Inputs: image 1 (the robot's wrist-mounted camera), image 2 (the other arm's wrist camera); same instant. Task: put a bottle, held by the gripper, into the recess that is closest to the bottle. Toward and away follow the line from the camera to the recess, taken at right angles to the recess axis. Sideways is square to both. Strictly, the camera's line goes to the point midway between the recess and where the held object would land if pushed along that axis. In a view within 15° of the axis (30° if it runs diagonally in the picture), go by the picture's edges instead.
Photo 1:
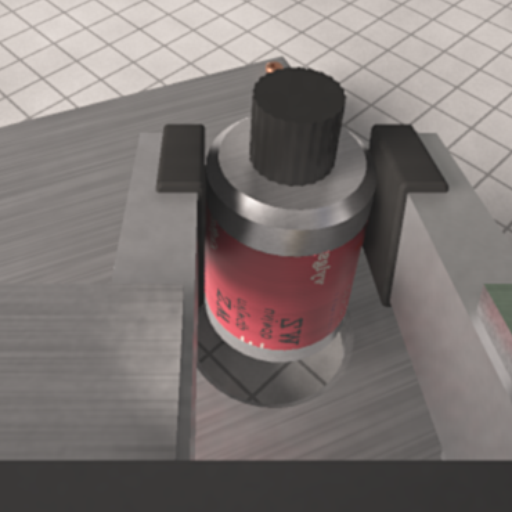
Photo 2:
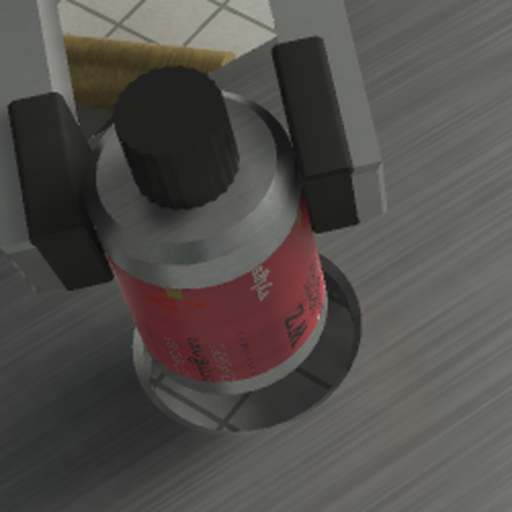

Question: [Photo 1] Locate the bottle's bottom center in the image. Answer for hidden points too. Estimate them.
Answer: (274, 305)
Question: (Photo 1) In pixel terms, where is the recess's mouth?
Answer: (268, 325)
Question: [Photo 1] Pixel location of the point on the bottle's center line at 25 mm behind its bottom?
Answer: (284, 218)
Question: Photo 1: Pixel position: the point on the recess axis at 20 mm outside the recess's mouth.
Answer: (275, 266)
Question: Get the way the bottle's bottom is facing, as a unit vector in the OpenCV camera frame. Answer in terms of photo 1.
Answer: [0.00, 0.74, 0.67]
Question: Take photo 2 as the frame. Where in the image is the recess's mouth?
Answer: (247, 332)
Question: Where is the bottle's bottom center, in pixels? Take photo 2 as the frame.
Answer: (236, 317)
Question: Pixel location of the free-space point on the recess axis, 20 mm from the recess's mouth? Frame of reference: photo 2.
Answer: (224, 257)
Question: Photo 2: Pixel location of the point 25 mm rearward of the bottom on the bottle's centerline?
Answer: (206, 225)
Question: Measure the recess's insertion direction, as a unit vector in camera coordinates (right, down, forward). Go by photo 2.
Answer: [0.02, 0.61, 0.79]
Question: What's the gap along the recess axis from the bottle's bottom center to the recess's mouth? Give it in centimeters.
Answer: 0.6 cm
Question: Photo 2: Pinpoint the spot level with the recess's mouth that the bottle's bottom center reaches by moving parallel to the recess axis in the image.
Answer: (243, 339)
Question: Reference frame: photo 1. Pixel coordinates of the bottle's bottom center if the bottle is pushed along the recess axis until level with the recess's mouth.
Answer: (272, 322)
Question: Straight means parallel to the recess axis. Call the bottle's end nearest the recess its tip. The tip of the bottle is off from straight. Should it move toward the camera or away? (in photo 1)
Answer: away
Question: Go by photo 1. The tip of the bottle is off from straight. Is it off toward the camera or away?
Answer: toward
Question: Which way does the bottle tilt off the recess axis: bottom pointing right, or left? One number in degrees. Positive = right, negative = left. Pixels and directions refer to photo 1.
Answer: 0
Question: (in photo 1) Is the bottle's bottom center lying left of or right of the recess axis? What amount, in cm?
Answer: 0.1 cm right
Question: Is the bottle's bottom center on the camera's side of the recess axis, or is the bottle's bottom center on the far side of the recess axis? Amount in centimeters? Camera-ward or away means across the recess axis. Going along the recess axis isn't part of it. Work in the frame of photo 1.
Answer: 0.1 cm to the far side
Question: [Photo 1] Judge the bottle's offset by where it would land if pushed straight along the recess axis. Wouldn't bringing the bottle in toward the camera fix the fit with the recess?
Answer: Yes
